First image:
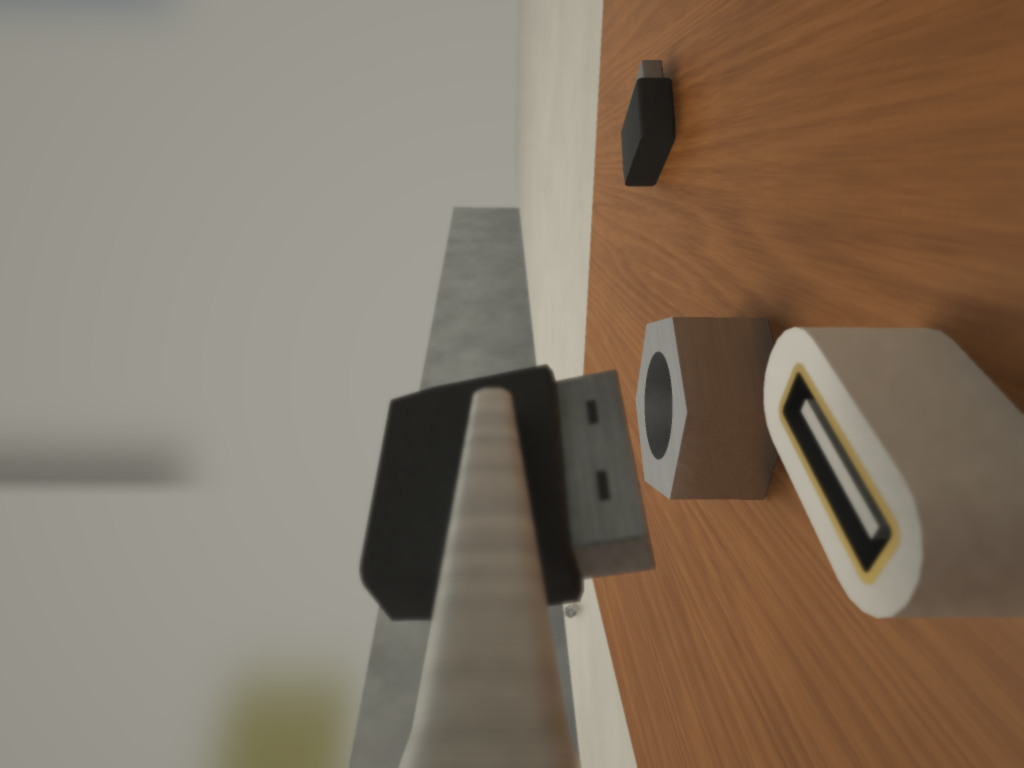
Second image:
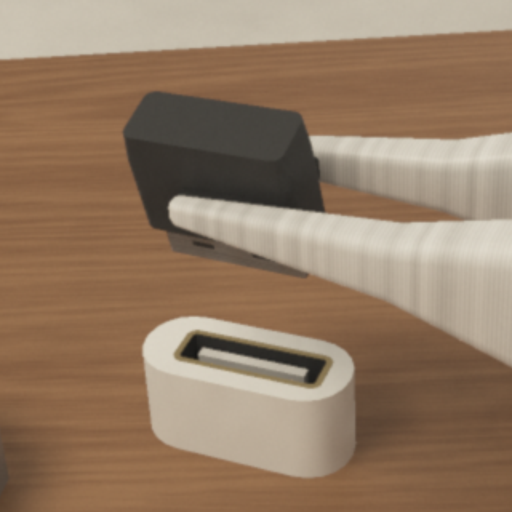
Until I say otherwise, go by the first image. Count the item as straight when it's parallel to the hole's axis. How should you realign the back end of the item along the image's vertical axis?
Tilt it up
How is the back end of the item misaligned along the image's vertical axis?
Tilted down
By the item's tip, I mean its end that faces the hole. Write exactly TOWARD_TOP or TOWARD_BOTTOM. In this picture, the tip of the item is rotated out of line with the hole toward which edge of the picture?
TOWARD_TOP
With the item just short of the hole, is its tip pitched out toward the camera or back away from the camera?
Out toward the camera
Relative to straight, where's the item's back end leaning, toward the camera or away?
It's leaning away from the camera.
